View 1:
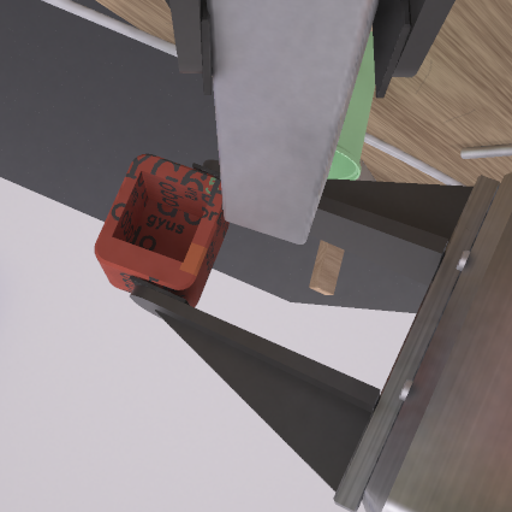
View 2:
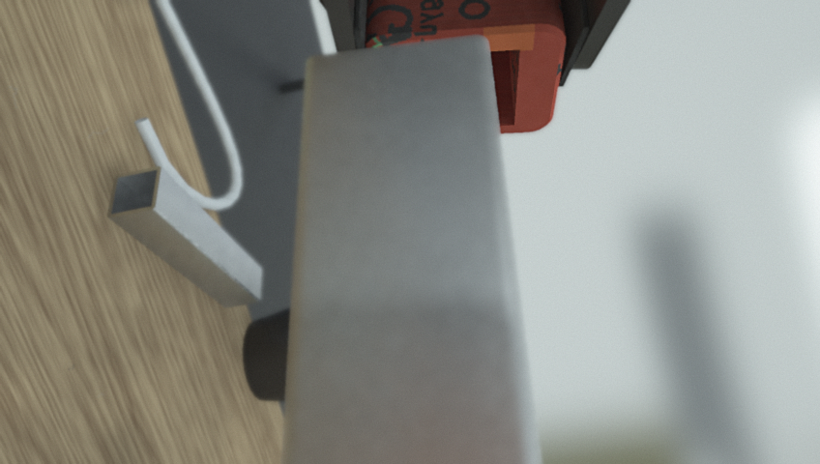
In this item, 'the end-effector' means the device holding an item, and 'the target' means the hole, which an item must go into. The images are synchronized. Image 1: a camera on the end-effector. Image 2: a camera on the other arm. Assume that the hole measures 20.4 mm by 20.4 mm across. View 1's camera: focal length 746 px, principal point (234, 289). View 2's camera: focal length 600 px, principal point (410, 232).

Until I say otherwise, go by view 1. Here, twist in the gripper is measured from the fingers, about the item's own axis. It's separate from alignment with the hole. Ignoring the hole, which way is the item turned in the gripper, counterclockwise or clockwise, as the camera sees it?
It's turned clockwise in the gripper.
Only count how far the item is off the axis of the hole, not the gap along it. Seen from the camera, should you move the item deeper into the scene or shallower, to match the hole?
Deeper
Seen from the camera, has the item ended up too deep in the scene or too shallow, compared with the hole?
Too shallow
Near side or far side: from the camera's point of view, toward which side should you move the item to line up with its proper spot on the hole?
Far side
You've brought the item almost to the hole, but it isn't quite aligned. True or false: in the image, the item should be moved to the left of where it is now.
True
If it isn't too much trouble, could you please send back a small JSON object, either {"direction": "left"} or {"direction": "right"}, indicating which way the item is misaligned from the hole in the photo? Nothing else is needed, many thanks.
{"direction": "right"}
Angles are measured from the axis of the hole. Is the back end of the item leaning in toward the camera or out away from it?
toward
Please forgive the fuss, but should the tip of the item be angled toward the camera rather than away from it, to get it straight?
Yes
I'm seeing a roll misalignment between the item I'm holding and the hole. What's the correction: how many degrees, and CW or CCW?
2° CW
